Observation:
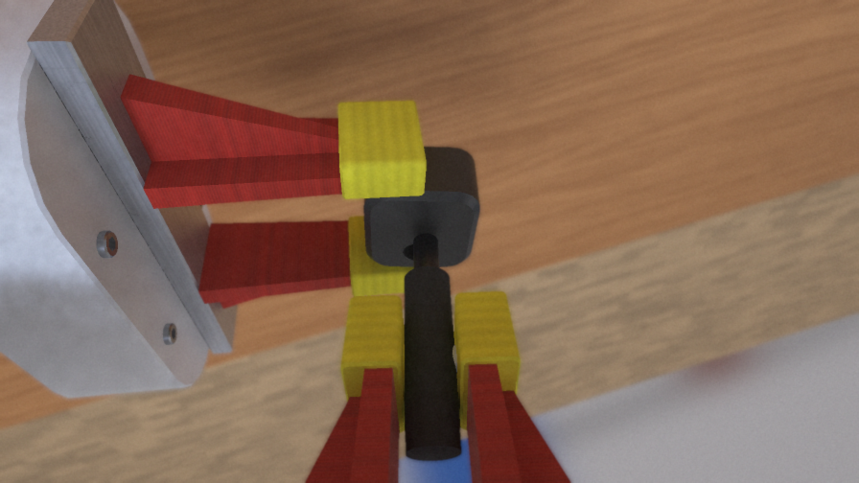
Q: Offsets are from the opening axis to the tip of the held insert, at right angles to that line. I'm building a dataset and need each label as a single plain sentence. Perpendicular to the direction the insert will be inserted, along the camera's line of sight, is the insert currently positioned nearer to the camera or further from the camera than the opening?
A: It is positioned nearer to the camera.
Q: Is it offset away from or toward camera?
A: Toward
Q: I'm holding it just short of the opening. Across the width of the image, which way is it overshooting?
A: To the right.
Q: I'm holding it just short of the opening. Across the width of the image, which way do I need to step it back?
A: To the left.
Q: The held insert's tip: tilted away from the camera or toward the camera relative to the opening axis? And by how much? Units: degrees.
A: toward, 0.8°
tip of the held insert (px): x=425, y=240
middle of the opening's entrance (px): x=416, y=252
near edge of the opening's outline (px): x=416, y=244
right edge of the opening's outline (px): x=430, y=252
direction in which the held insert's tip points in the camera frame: [-0.03, -0.79, 0.61]
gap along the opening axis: 1 mm
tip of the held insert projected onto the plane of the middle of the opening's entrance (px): x=425, y=236
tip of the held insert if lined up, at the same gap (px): x=416, y=257
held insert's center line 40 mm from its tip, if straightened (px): x=430, y=411
